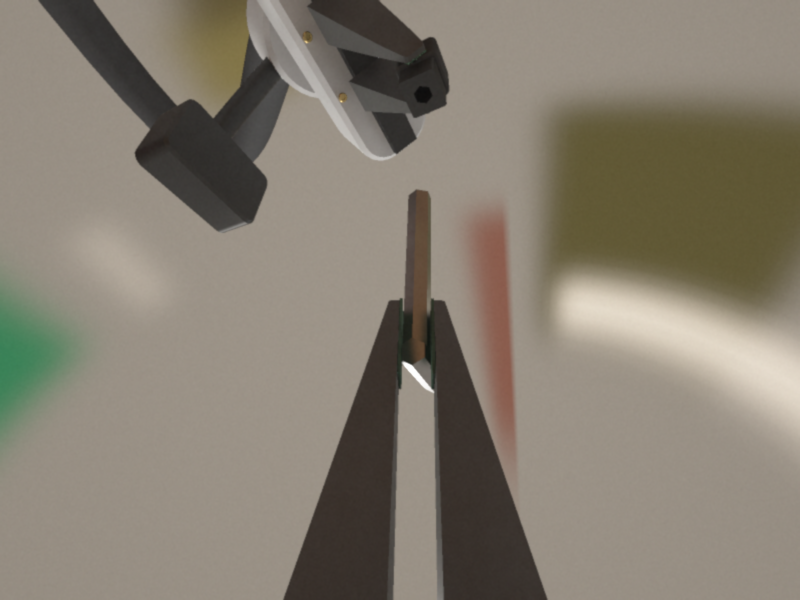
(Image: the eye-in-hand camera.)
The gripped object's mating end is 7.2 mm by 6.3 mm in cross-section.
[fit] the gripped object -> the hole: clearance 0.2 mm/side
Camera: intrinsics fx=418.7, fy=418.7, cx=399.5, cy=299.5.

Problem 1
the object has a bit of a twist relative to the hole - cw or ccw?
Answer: cw
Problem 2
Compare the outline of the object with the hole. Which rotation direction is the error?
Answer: Clockwise
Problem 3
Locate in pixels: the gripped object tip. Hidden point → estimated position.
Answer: (419, 196)
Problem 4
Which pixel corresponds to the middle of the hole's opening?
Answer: (423, 94)
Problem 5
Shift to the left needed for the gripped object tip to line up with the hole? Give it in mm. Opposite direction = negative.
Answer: -1
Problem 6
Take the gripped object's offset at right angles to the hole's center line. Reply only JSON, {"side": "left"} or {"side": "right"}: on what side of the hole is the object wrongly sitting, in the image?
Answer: {"side": "left"}
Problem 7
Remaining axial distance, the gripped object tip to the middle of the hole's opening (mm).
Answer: 58 mm
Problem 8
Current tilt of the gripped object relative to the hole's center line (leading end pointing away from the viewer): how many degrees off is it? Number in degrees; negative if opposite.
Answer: -6
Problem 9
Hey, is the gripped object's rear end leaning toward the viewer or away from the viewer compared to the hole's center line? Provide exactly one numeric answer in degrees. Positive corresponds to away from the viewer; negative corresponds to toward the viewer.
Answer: 6
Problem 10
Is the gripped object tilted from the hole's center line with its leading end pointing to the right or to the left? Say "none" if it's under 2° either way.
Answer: none
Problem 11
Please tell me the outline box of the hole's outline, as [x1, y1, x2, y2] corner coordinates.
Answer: [413, 86, 432, 103]
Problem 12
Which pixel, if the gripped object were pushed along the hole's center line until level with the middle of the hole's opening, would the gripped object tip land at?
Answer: (419, 96)
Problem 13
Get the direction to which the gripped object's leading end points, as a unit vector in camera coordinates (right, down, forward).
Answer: [0.04, -0.87, 0.49]
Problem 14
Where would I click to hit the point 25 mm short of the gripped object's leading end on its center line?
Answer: (418, 263)
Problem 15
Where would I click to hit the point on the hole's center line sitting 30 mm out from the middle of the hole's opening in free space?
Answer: (423, 140)
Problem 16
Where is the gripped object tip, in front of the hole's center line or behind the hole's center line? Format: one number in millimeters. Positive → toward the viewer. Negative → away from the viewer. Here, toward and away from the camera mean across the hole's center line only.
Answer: -1
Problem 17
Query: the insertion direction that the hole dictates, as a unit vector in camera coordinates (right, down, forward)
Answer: [0.03, -0.81, 0.58]
